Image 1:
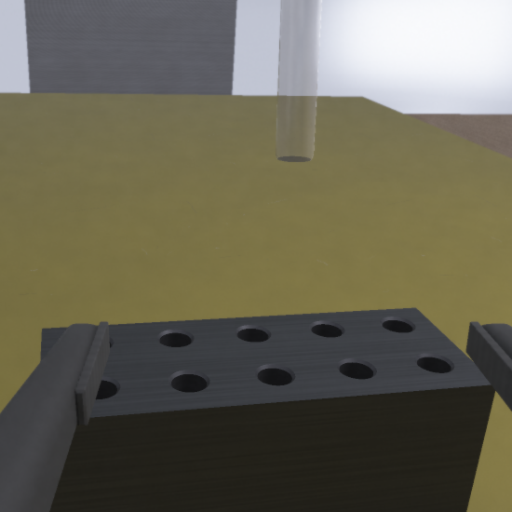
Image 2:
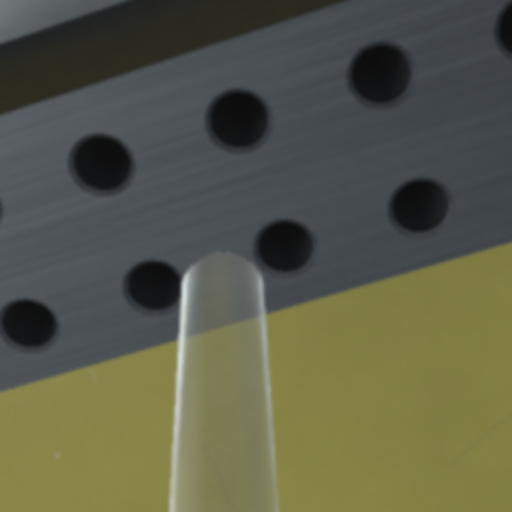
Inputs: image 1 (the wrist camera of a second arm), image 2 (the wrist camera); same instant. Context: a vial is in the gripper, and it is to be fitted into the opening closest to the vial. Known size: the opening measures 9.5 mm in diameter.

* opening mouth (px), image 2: [239, 121]
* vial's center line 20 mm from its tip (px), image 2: [223, 388]
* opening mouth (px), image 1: [275, 374]
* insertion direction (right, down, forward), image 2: [0.00, -0.45, 0.89]
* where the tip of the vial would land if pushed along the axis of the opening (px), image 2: [239, 114]
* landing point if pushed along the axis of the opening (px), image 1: [274, 376]
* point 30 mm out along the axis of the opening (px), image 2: [232, 192]
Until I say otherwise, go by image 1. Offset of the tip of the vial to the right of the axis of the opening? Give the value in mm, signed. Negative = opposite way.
0.0
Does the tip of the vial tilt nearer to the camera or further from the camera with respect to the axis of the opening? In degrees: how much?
3° nearer
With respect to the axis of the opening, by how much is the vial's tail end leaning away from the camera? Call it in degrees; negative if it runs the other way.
3
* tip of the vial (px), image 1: [294, 159]
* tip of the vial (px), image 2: [222, 284]
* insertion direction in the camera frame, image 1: [-0.04, 0.92, 0.39]
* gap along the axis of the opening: 60.0 mm
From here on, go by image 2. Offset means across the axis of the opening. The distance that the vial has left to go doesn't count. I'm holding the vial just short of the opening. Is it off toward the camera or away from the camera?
It's off toward the camera.
